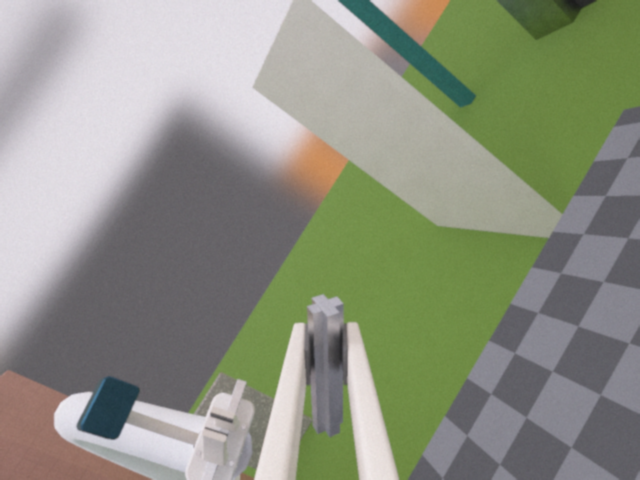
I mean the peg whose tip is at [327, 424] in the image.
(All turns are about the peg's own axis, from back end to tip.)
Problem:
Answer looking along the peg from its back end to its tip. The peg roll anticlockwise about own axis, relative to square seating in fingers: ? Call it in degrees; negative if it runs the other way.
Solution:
27.7
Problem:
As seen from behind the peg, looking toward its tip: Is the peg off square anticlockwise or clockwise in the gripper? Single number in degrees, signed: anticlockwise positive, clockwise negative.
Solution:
27.7
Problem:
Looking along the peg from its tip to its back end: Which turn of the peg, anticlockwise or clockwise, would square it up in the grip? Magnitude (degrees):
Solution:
27.7° anticlockwise
